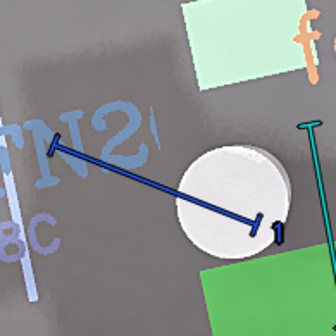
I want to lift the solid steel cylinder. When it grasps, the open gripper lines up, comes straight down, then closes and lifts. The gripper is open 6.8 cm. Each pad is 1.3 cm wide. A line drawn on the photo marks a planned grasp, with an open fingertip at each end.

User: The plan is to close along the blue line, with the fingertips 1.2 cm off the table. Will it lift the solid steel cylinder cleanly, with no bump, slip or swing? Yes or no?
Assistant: No
